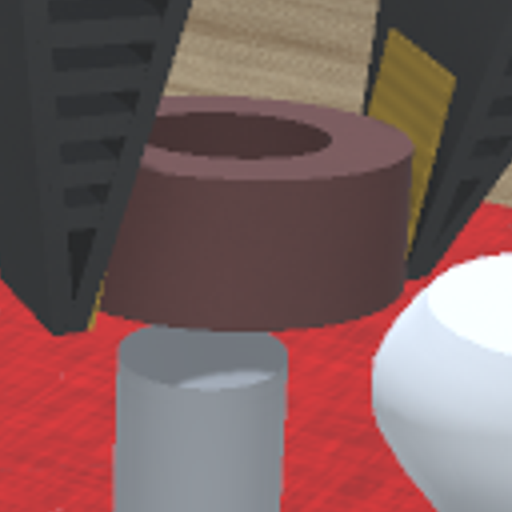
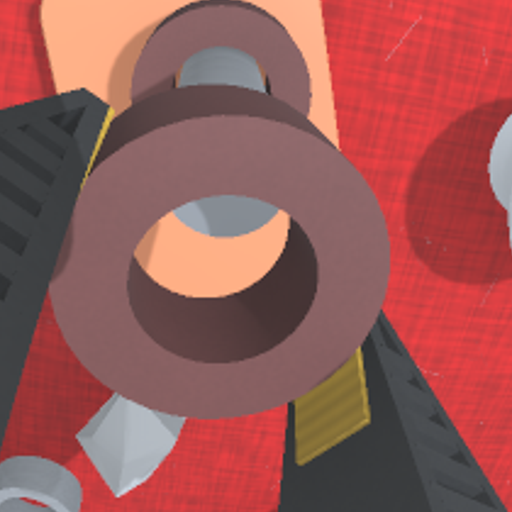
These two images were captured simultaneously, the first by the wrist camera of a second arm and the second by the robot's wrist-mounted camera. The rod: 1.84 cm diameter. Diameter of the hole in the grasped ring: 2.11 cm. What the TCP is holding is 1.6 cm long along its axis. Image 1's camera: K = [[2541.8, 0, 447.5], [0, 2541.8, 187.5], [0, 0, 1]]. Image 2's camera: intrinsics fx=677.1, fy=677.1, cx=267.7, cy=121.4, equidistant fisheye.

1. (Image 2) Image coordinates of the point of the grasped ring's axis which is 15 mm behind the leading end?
(223, 282)
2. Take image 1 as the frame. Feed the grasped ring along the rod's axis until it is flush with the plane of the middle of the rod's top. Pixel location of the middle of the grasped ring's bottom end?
(220, 365)
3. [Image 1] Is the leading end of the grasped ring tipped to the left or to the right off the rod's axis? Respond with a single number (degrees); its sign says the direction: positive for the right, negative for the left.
0
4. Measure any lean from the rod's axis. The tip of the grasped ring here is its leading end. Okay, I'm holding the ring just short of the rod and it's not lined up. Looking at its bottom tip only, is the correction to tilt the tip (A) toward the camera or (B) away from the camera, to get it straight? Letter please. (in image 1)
B
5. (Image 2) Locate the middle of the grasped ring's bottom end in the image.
(209, 227)
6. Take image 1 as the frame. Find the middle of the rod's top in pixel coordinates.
(203, 353)
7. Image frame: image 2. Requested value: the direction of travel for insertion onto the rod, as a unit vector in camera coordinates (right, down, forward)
[-0.08, -0.29, 0.95]
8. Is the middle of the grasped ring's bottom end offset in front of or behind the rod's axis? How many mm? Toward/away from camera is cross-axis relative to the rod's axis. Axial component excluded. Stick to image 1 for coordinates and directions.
In front, 2.9 mm
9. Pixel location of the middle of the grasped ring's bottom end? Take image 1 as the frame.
(224, 278)
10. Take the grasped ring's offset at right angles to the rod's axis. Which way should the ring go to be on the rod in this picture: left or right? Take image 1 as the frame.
left
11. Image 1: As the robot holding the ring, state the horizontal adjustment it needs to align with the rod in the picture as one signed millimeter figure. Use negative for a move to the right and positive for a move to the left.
+1.9 mm
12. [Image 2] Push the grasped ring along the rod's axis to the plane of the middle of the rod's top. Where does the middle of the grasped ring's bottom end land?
(209, 197)
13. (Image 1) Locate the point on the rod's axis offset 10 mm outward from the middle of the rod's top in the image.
(207, 267)
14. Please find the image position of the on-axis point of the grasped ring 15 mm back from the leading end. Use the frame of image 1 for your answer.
(231, 140)
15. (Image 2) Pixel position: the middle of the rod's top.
(225, 179)
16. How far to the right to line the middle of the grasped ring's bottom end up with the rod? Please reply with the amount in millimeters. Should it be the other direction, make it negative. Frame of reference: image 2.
2.3
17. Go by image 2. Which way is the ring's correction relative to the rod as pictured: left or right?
Right
